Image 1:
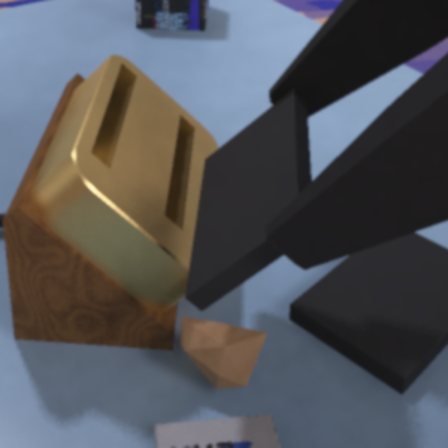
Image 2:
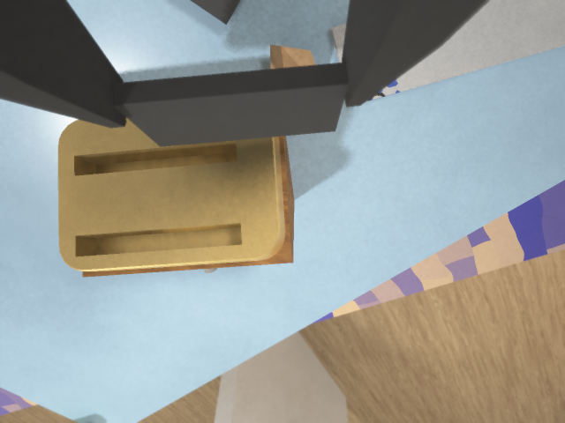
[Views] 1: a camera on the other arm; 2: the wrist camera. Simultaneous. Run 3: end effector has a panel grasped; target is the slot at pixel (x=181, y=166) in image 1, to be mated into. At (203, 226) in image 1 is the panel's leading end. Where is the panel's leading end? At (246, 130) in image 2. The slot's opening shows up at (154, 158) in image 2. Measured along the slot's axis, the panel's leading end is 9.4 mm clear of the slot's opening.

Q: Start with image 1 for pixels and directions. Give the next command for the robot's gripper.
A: Tilt the panel's rear end 4 deg farther from the camera, pivoting on its leading end. Shift the panel 19.7 mm up in the image and 33.5 mm farther from the camera. Then push it straight in.
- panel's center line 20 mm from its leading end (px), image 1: (248, 192)
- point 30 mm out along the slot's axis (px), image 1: (240, 115)
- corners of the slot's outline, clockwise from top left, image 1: (180, 114), (195, 127), (182, 230), (164, 215)
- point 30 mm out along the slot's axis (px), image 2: (118, 136)
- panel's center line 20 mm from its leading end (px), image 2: (239, 111)
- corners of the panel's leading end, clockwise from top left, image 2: (159, 129), (333, 114), (335, 131), (160, 147)
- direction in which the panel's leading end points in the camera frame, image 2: [0.03, 0.11, 0.99]
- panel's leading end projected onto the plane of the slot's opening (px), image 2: (251, 137)
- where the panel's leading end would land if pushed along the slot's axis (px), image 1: (182, 243)

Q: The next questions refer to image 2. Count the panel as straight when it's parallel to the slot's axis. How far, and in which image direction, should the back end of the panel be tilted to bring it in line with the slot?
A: 4° to the left
